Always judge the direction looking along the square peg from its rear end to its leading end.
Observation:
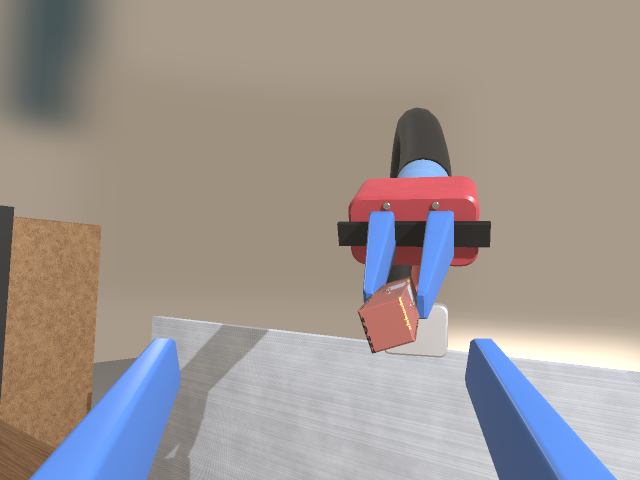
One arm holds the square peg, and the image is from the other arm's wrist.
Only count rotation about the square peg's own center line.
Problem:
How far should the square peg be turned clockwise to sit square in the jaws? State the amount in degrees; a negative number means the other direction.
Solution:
-19
